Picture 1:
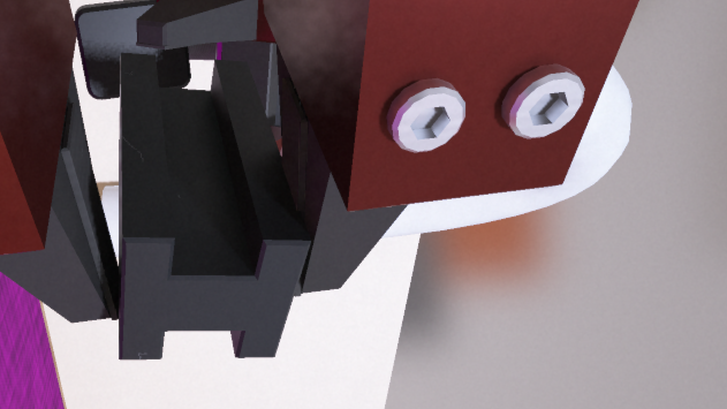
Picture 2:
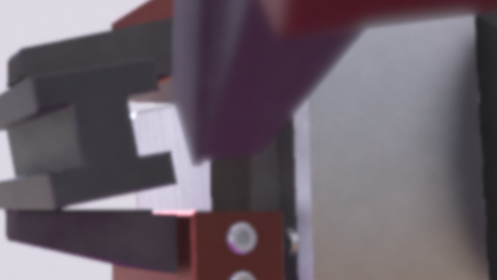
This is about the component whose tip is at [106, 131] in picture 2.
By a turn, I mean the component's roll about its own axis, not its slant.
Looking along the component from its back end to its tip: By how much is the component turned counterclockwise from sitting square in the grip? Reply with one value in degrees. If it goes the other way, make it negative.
-12

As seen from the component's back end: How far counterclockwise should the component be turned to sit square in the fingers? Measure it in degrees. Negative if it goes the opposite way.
+12

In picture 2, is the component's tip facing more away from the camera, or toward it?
Toward

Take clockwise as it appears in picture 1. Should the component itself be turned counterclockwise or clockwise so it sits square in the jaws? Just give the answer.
Counterclockwise

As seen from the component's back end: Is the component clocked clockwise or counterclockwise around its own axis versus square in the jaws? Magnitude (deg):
Clockwise, 12 deg
